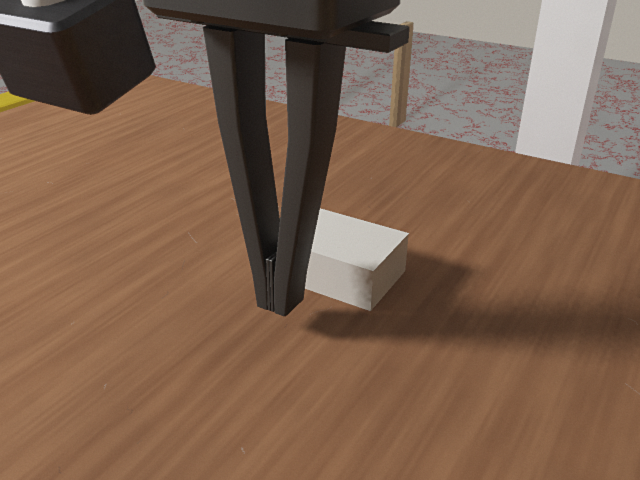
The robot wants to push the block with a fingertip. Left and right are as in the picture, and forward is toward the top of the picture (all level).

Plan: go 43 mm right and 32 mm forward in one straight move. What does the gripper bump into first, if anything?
The block
